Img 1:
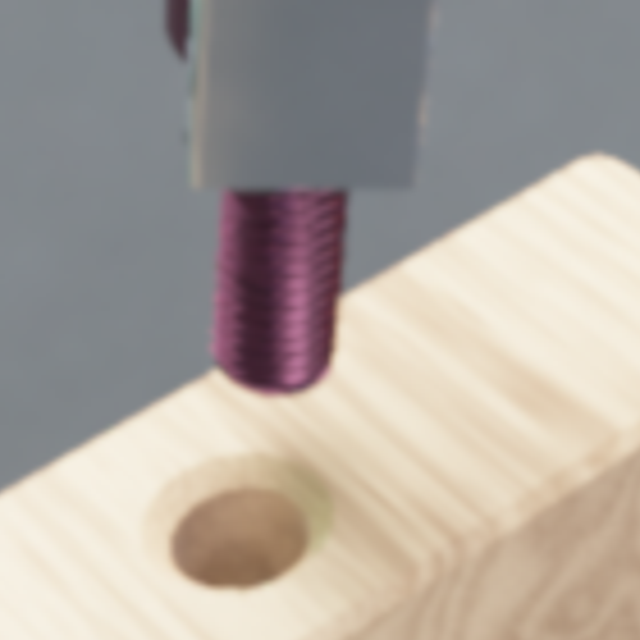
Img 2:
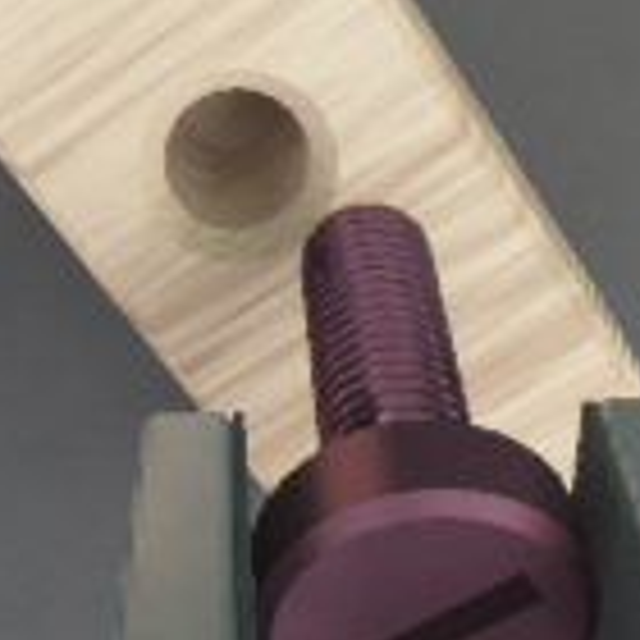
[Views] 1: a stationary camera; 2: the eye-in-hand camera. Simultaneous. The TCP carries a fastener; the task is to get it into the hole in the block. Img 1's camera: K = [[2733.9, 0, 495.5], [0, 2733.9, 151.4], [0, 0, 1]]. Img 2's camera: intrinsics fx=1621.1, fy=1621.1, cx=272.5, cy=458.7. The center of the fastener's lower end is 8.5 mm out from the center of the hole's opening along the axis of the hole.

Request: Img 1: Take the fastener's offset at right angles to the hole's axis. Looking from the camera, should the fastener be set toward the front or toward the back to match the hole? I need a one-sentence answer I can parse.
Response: It should be set toward the front.
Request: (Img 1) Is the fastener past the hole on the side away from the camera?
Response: Yes
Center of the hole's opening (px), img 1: [237, 521]
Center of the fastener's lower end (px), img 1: [274, 359]
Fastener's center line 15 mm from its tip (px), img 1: [284, 213]
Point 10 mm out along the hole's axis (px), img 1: [221, 429]
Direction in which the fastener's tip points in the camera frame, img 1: [-0.10, 0.79, 0.61]
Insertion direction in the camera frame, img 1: [0.06, 0.79, 0.62]
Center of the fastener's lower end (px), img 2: [365, 259]
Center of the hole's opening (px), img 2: [238, 168]
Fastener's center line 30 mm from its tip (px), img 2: [409, 523]
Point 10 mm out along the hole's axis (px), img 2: [241, 214]
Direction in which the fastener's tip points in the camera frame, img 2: [-0.04, -0.61, 0.79]
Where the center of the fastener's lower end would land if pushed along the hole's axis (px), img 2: [355, 218]
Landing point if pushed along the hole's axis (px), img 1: [286, 436]
